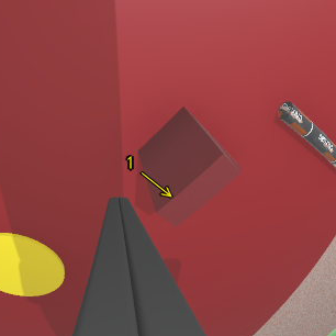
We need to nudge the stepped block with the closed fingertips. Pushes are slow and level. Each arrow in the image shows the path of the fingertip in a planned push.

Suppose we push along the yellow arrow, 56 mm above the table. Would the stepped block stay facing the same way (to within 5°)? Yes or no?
No

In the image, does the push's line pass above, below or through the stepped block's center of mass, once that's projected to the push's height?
Below it

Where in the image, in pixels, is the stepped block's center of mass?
(188, 163)

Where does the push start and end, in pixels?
From (141, 173) to (170, 196)
